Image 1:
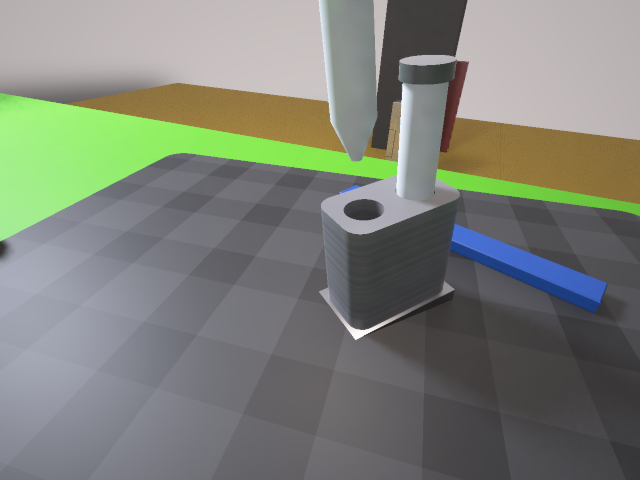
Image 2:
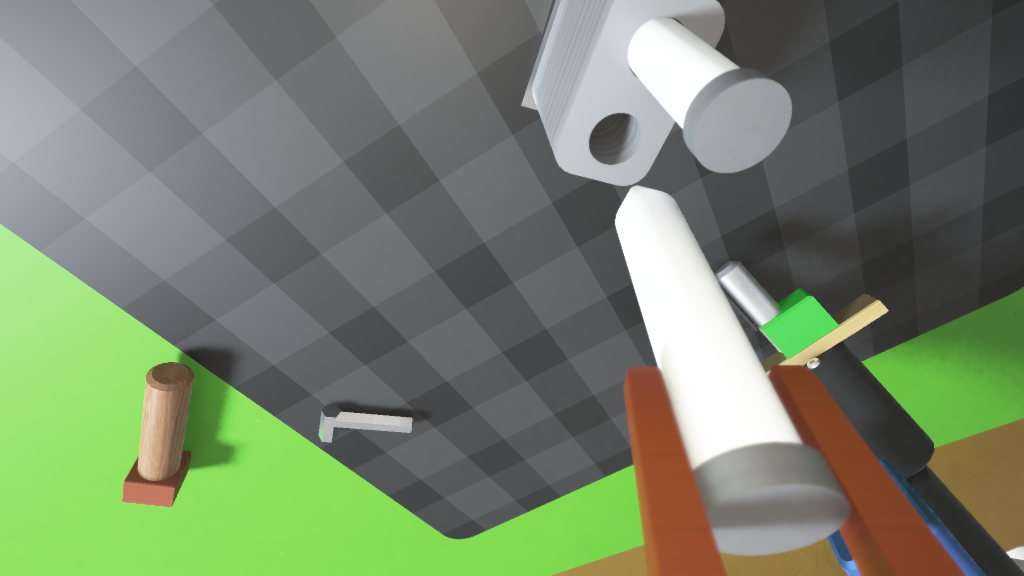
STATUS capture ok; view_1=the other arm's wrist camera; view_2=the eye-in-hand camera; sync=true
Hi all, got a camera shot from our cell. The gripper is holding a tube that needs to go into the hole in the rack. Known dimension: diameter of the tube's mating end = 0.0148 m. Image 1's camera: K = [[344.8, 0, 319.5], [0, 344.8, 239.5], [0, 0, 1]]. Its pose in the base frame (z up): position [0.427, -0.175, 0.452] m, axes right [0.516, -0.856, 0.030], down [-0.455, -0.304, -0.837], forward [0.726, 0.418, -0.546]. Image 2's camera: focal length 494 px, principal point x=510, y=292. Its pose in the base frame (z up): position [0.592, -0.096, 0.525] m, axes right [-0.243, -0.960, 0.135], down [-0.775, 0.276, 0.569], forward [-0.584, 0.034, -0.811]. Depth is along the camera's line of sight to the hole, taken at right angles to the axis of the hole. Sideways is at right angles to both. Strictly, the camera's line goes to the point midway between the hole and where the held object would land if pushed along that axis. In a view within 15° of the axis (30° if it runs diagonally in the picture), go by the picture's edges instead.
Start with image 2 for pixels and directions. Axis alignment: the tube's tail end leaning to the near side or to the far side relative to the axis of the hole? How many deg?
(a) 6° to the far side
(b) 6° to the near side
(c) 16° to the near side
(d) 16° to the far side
b

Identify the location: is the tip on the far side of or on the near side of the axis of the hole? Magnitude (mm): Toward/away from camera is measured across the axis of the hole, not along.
far side, 4 mm

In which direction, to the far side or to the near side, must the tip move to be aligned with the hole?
near side

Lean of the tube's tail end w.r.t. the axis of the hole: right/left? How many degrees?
left, 3°

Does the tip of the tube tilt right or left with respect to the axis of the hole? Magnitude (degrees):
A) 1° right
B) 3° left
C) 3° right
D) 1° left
C

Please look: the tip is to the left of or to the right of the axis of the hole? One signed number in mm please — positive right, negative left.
-2
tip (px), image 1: x=356, y=159
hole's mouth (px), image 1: x=363, y=209
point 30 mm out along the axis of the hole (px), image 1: x=363, y=130
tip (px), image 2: x=636, y=192
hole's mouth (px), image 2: x=615, y=139
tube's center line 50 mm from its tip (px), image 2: x=690, y=324
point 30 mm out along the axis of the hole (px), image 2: x=648, y=194
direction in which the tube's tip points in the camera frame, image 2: [0.01, -0.63, 0.78]
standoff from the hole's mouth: 22 mm
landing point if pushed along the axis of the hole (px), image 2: x=614, y=153
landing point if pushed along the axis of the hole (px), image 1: x=357, y=214

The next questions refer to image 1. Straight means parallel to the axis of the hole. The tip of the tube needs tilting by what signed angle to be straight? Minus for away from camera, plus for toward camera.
-6°

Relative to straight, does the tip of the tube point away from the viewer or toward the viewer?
toward
